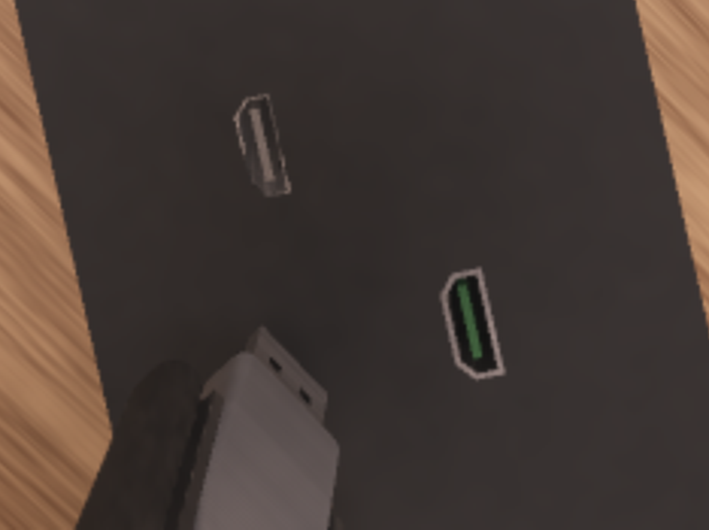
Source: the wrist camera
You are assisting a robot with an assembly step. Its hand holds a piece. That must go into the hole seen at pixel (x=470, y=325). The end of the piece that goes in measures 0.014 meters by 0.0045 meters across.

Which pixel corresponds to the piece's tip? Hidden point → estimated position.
(284, 367)
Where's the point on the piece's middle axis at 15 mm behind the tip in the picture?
(262, 452)
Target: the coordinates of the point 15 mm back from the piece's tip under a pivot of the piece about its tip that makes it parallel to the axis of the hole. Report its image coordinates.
(270, 445)
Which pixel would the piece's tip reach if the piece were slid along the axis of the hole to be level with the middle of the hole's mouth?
(286, 357)
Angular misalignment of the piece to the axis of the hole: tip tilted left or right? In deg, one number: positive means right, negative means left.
+3.8
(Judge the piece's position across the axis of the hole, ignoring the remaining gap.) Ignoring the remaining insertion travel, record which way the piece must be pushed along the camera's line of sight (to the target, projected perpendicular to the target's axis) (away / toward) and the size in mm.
Toward, 6 mm
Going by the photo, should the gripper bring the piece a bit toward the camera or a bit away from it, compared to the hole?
A bit toward the camera, 6 mm.
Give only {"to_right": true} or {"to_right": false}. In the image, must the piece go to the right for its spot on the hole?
{"to_right": true}
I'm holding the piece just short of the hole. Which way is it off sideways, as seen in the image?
Left.
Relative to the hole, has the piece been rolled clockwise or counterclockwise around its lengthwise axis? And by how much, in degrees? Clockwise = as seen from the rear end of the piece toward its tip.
31.6 degrees counterclockwise
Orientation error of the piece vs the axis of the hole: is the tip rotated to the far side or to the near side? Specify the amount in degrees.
3.7 degrees to the near side
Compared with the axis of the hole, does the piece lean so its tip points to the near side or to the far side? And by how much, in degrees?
3.7 degrees to the near side
